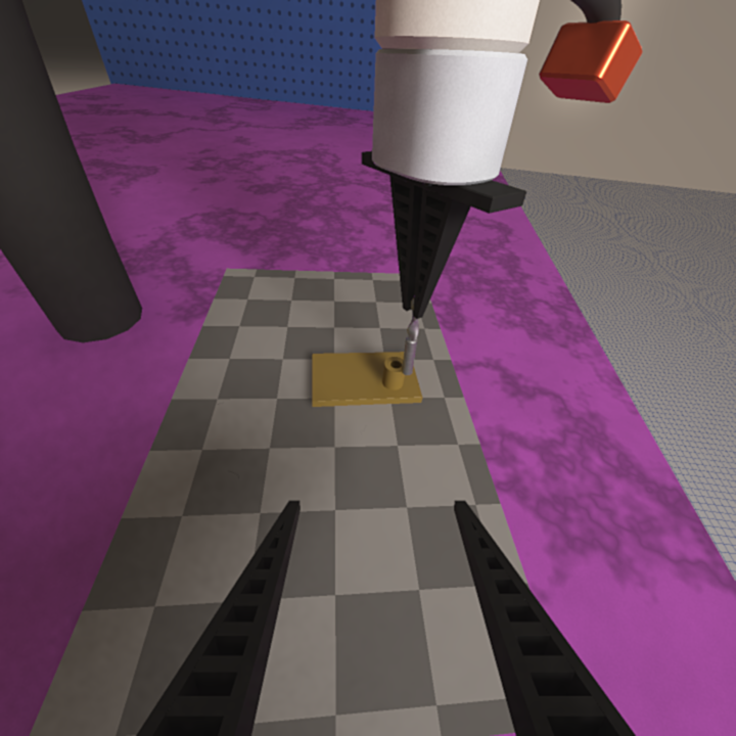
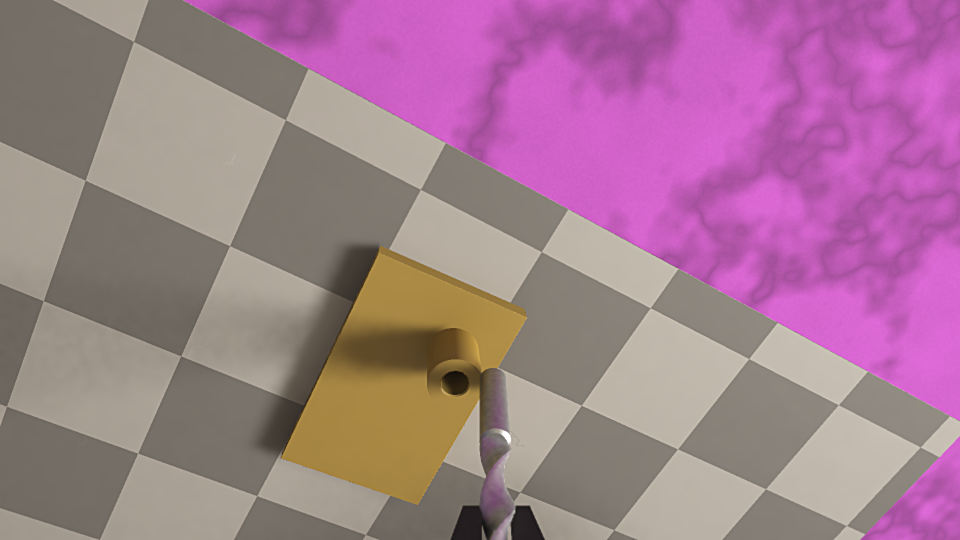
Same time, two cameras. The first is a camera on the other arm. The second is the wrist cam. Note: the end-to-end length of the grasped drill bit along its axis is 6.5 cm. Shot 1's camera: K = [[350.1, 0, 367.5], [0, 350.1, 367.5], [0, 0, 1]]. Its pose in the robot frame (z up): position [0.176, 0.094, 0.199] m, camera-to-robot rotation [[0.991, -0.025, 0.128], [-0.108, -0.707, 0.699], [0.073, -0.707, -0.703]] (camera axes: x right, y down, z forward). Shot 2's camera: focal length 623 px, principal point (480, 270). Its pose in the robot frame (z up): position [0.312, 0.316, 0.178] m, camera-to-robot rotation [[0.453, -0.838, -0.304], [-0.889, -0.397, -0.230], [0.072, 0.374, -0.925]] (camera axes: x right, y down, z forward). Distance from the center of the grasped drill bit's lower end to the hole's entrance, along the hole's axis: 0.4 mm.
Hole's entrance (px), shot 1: (395, 364)
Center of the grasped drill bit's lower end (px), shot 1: (406, 372)
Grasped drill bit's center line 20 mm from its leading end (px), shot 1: (410, 350)
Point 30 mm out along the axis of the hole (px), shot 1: (401, 331)
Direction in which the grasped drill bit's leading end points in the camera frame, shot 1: [-0.03, 0.75, 0.66]
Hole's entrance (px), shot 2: (455, 383)
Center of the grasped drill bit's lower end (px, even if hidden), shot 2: (492, 378)
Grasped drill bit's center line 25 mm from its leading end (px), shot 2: (494, 432)
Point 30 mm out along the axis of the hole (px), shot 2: (459, 451)
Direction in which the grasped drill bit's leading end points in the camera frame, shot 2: [0.00, -0.37, 0.93]
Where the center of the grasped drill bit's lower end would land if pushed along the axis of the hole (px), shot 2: (492, 377)
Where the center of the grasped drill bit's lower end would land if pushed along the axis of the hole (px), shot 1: (406, 372)
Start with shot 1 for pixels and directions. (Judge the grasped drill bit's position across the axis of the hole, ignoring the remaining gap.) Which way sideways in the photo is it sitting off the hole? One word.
right
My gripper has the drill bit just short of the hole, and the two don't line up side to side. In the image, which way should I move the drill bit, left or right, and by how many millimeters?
Left, 8.8 mm
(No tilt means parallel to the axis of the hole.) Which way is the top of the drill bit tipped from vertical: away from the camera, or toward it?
away
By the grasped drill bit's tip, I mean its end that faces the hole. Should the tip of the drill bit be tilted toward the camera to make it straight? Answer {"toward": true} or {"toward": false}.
{"toward": false}
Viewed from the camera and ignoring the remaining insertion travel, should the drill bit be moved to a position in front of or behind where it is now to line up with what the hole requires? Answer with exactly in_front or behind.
behind
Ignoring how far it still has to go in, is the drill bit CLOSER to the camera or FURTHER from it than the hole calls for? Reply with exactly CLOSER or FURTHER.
CLOSER
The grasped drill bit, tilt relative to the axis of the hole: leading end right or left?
Right
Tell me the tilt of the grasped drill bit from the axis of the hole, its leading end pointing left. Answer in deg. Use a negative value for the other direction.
-3
